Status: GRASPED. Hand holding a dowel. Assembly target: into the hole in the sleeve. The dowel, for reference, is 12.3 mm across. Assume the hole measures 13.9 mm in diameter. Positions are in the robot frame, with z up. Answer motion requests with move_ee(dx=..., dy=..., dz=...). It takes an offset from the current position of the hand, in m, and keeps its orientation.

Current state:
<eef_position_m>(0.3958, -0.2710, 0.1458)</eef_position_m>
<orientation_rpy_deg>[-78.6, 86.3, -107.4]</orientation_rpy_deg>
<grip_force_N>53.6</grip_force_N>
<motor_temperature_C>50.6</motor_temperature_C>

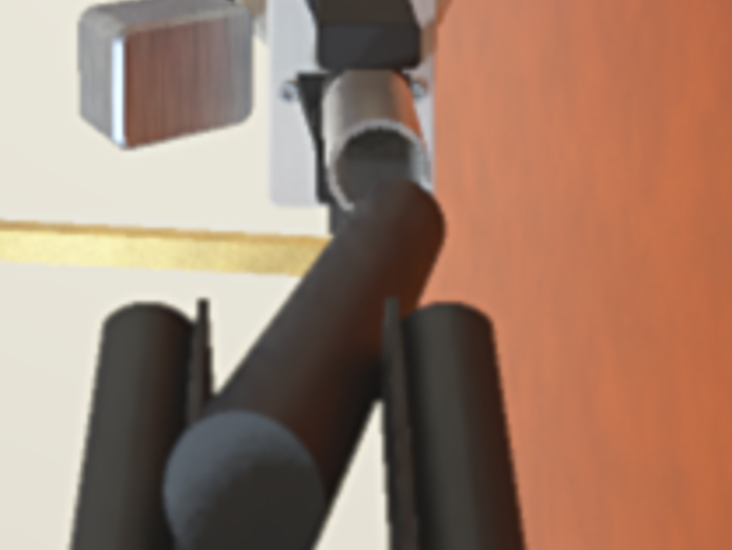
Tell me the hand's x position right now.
0.3958 m
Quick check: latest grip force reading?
53.6 N
